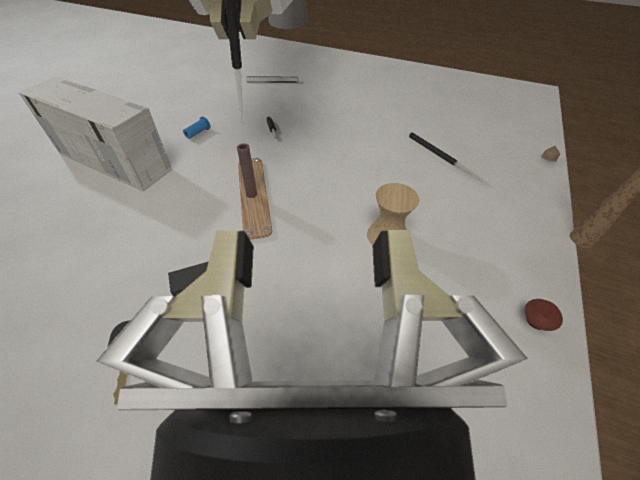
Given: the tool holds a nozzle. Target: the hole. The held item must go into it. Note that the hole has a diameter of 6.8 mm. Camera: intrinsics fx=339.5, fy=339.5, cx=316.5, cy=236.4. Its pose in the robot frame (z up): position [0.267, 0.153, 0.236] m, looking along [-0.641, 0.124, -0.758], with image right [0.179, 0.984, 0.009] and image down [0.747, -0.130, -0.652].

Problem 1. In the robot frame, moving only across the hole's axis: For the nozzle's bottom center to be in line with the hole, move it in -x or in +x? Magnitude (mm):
0.7 mm -x

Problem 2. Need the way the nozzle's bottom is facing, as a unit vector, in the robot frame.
[-0.02, -0.07, -1.00]

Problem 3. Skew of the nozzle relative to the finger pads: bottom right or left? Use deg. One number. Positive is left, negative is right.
5.9

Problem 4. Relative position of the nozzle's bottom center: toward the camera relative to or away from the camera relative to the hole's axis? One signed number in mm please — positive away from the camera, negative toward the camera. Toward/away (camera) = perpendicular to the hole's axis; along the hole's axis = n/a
-0.9

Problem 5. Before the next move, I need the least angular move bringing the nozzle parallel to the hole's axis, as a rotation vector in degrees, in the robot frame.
[4, -1, 0]

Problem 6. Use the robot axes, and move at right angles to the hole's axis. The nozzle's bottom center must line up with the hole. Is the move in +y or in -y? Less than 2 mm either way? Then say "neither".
-y

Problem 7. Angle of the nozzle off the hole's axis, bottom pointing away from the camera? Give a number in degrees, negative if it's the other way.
1.4

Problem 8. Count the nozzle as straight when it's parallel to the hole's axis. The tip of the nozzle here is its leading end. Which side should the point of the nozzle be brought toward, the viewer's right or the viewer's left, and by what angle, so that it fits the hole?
The viewer's right, 3.8°

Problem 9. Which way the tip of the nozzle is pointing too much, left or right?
It points too much to the left.

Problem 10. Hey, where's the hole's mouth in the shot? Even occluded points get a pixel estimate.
[243, 146]

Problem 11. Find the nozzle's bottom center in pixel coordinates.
[242, 124]

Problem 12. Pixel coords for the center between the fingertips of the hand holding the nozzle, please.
[233, 31]

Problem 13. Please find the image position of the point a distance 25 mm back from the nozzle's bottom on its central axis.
[239, 95]

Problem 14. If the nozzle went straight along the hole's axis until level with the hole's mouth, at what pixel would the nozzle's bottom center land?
[246, 147]
